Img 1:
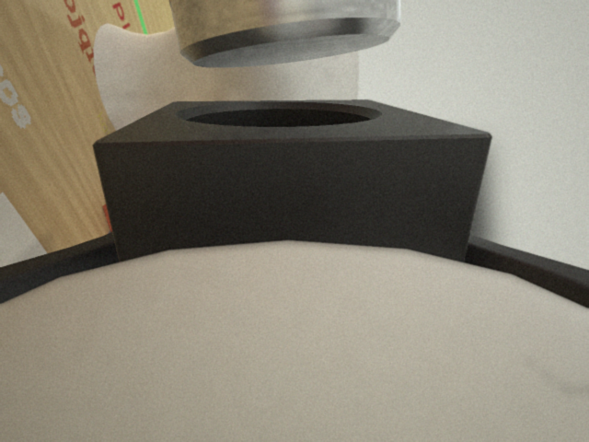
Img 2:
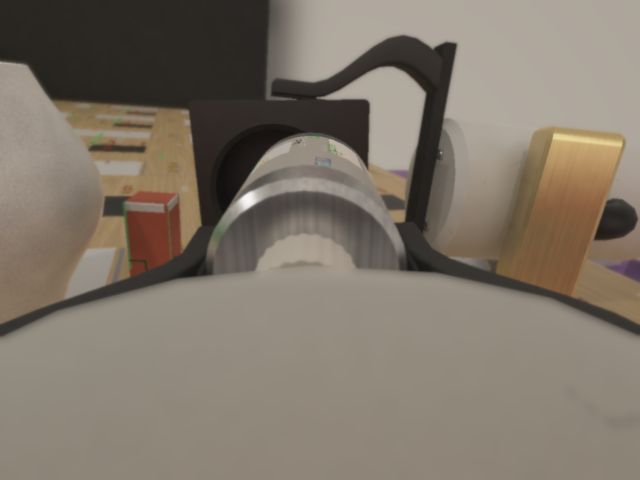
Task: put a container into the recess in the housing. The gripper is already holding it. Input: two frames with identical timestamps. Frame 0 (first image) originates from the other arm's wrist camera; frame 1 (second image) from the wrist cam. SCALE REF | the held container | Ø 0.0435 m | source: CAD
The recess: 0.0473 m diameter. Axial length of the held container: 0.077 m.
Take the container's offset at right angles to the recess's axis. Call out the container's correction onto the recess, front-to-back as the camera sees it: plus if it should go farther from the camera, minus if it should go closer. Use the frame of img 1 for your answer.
+13 mm
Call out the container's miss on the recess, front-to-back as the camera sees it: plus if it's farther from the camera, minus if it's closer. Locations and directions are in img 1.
-13 mm
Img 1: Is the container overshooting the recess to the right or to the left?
right
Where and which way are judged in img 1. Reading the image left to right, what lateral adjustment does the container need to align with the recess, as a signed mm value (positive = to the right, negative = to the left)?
-3 mm
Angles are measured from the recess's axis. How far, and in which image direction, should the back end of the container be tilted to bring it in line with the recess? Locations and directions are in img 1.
7° to the right
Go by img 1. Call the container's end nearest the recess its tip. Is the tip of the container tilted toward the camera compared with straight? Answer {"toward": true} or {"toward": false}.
{"toward": true}
